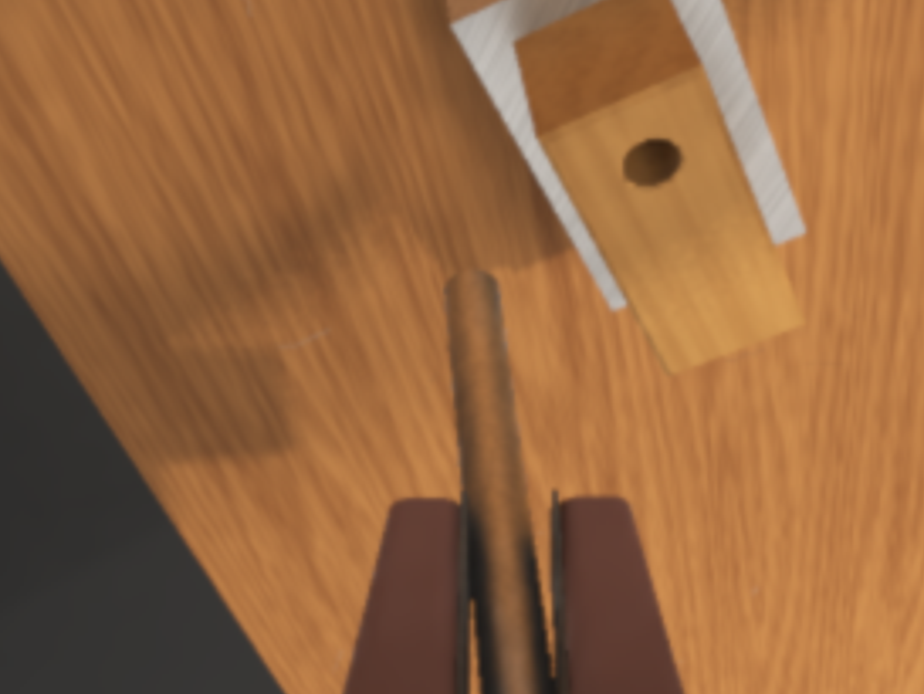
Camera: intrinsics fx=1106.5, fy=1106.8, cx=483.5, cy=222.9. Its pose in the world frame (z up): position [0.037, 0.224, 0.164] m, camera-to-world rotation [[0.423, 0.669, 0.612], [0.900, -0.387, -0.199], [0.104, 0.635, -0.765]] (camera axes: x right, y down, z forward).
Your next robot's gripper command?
Tilt the grasped peg's tail end 2° toward the camera, pivoting on its leading end. Shift the grasped peg 2.19 cm right and 0.63 cm toward the camera. Then guide it straight in.

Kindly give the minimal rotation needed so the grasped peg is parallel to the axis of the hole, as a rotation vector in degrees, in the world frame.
[-2, -2, 0]

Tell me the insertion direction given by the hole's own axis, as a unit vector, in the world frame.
[0.00, 0.00, -1.00]

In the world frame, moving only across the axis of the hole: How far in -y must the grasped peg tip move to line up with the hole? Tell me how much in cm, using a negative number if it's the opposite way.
-2.27

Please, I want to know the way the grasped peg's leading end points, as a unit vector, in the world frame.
[-0.03, 0.03, -1.00]

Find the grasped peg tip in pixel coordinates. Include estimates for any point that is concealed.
[470, 284]

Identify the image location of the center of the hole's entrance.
[652, 164]

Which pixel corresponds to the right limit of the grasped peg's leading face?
[490, 279]

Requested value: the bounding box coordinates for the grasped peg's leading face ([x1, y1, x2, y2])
[450, 269, 491, 298]

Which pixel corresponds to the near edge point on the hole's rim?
[648, 141]

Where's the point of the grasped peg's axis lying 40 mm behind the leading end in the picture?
[511, 633]

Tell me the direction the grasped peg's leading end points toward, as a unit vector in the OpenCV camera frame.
[-0.09, -0.67, 0.74]

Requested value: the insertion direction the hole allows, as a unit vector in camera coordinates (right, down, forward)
[-0.10, -0.63, 0.77]

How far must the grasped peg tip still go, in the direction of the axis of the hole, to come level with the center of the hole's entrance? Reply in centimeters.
0.46 cm

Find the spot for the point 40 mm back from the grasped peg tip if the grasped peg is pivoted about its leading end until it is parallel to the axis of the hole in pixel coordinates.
[518, 622]

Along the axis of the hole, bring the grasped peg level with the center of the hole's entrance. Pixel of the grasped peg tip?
[467, 256]
